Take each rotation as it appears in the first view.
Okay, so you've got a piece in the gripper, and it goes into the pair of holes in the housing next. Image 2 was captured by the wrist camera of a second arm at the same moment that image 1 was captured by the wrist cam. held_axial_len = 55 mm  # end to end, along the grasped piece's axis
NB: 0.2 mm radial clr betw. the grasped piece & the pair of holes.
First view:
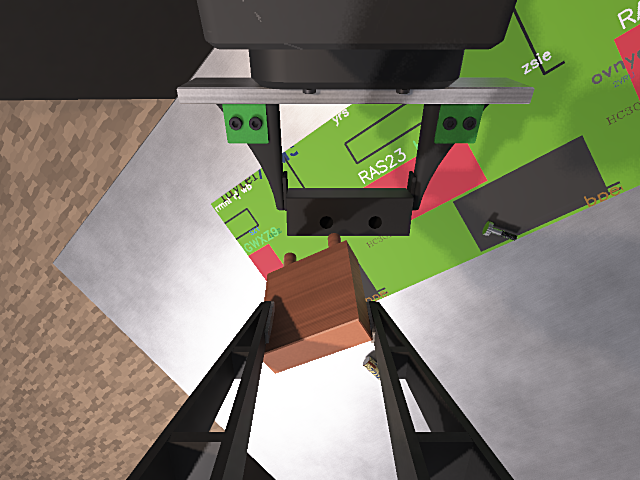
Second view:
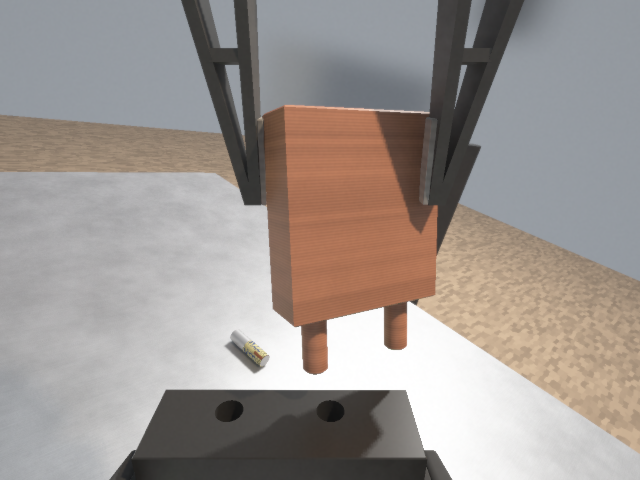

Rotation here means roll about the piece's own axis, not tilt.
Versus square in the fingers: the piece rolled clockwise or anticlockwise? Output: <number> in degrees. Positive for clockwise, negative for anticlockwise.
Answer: -27
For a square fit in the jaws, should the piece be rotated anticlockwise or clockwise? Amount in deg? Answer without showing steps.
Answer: clockwise, 27 deg
